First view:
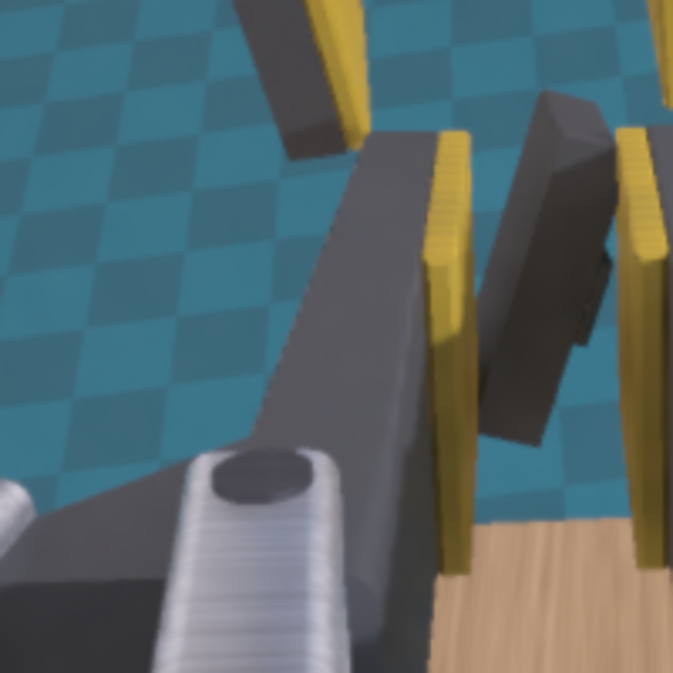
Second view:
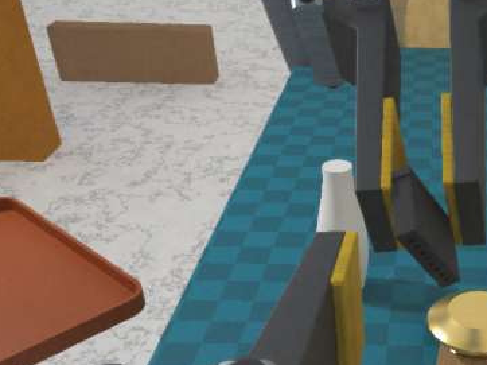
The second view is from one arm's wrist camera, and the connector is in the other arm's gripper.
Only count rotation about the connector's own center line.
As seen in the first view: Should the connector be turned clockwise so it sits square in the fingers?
No
